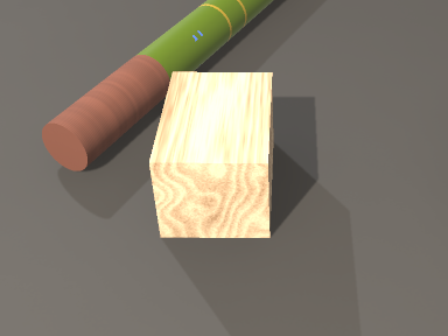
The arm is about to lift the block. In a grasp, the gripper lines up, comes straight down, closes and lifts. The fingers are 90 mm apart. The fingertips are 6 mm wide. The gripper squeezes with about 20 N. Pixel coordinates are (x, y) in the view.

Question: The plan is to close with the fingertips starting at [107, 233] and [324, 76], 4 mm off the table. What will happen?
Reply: It slips out as the fingers close.
